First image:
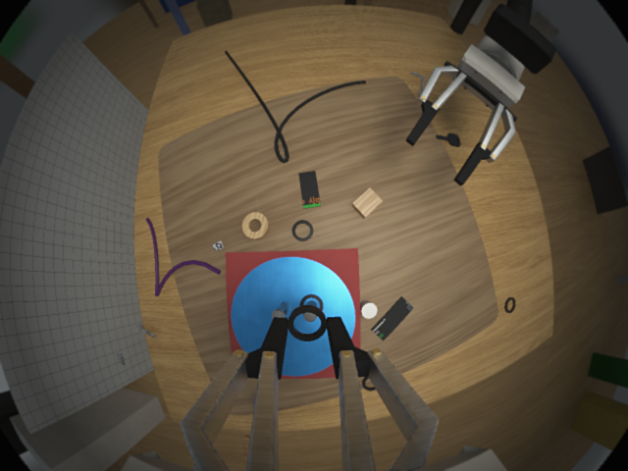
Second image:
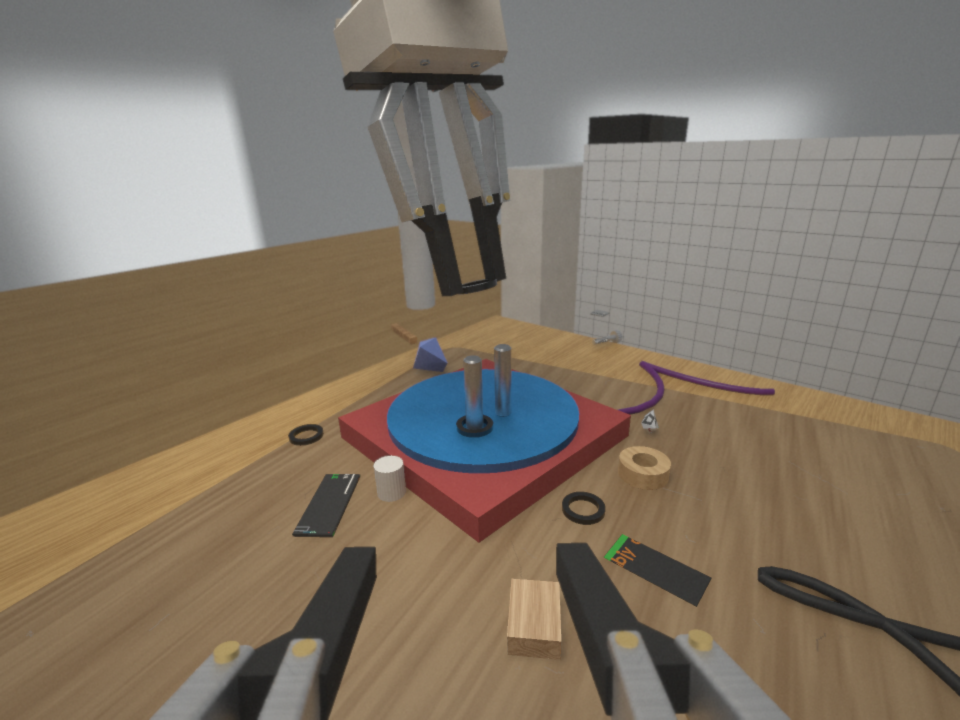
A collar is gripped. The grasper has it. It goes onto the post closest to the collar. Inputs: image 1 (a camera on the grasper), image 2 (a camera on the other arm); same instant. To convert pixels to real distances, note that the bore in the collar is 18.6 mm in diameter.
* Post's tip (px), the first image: [310, 315]
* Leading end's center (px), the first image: [307, 322]
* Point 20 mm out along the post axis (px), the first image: [309, 320]
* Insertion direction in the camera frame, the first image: [0.02, 0.13, 0.99]
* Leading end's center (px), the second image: [476, 289]
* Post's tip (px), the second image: [472, 358]
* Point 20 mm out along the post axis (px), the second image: [471, 329]
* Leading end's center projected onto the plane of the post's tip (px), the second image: [478, 360]
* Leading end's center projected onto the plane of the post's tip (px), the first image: [309, 309]
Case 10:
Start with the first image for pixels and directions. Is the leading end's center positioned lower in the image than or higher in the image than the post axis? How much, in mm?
5.8 mm higher
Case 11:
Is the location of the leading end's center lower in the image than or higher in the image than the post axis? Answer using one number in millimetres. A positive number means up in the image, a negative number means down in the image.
5.8
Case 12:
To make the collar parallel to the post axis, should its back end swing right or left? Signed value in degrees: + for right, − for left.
-3
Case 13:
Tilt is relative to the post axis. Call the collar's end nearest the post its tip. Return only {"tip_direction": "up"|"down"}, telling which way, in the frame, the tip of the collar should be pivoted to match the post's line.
{"tip_direction": "down"}
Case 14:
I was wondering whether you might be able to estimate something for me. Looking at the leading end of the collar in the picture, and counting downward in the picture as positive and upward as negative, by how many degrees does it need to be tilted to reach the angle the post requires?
+13°
